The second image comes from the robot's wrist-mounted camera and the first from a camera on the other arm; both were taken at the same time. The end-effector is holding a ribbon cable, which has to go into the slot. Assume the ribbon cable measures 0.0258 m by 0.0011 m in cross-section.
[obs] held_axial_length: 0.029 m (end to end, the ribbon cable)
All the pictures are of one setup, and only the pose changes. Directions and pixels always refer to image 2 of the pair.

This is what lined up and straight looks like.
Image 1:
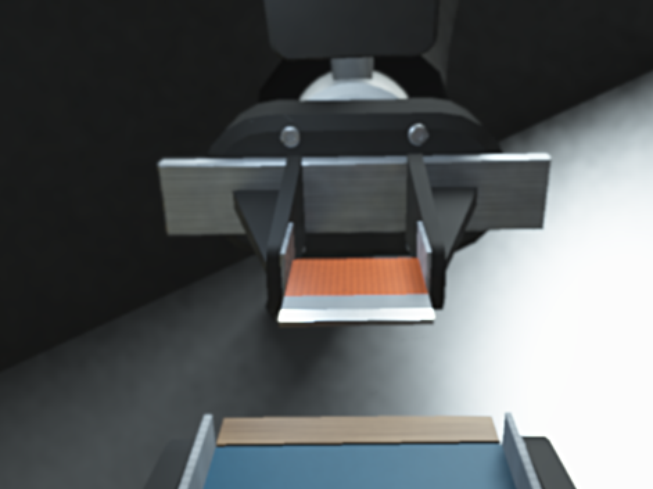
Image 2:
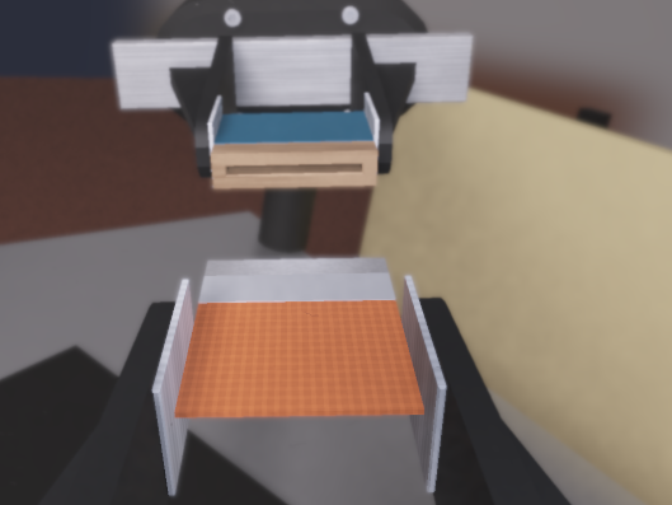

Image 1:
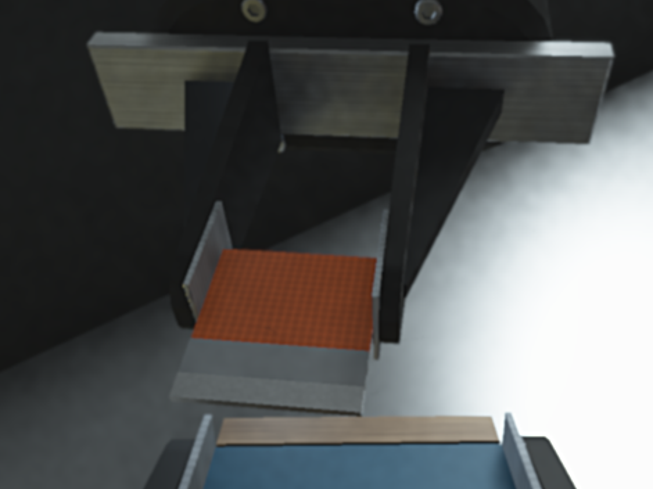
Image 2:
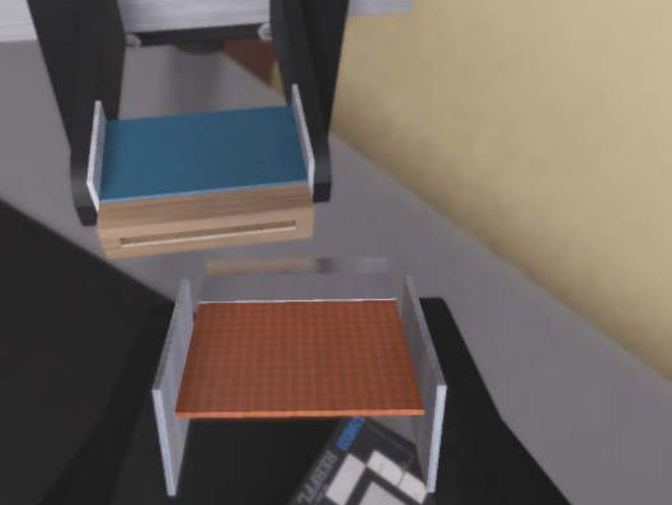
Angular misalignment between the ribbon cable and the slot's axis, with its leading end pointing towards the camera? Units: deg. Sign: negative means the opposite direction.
-23.8
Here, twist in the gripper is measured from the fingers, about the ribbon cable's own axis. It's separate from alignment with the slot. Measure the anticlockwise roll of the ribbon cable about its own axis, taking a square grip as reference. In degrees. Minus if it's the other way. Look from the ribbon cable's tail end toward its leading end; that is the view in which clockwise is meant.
0.0
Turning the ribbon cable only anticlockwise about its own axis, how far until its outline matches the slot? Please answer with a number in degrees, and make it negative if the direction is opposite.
0.0
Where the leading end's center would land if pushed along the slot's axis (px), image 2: (289, 223)

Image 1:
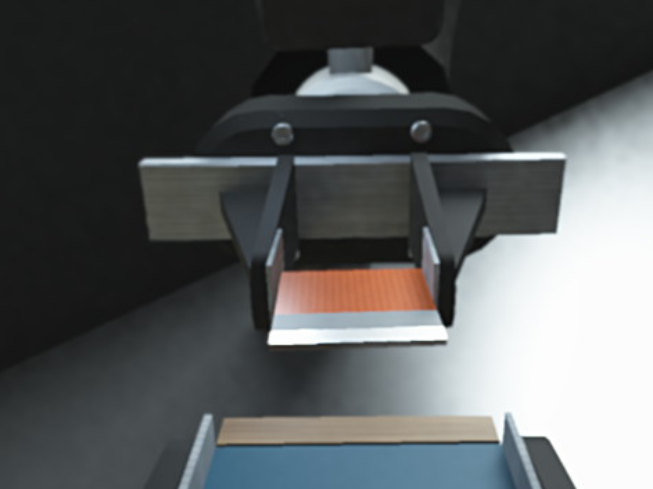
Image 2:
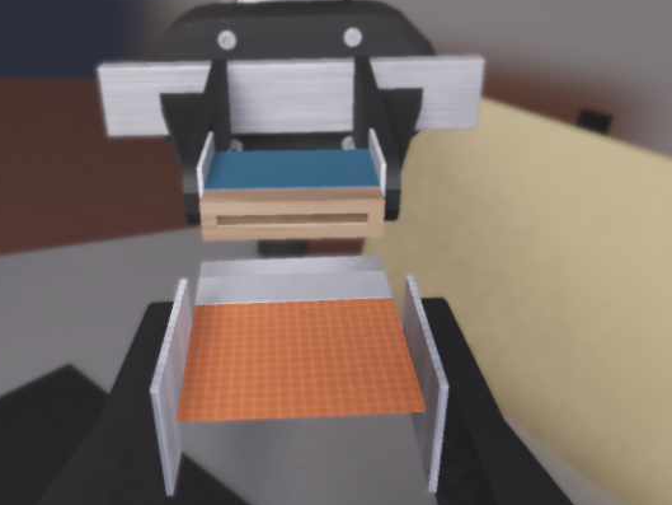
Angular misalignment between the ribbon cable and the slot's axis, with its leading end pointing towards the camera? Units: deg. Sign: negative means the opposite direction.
0.4
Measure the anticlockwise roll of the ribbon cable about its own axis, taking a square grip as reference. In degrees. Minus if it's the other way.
0.0
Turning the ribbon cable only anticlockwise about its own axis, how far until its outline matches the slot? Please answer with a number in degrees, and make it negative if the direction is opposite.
0.0
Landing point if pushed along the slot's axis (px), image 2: (290, 202)

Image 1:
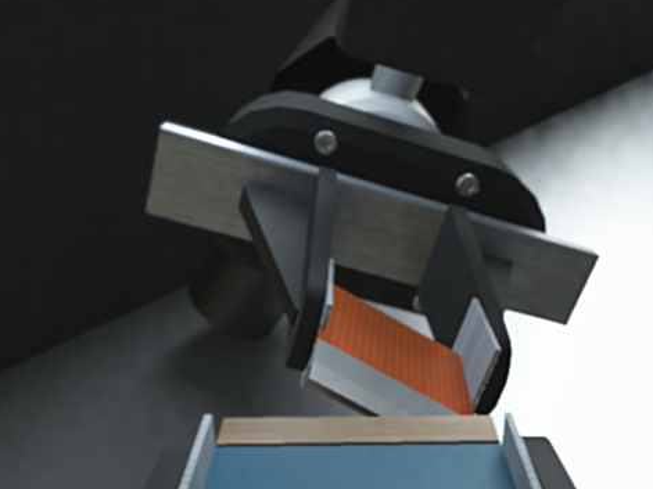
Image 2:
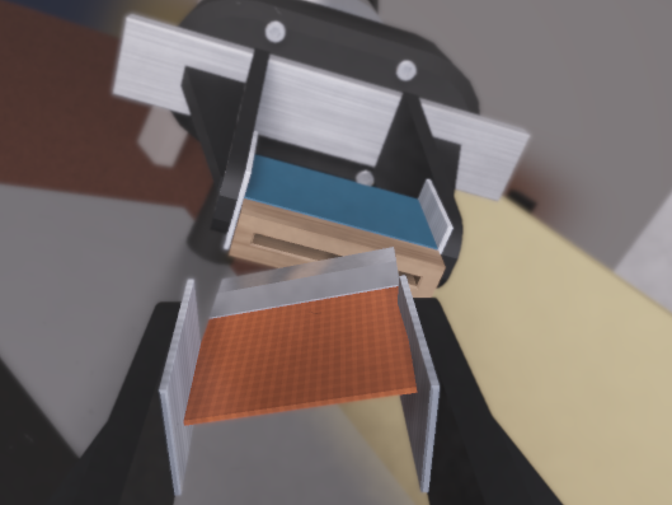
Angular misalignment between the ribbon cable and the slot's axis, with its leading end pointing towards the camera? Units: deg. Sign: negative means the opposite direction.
-2.6
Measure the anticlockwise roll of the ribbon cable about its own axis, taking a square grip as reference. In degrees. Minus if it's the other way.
13.3
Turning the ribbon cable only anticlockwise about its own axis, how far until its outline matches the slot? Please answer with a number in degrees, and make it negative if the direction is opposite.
-31.0
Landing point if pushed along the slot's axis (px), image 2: (306, 254)
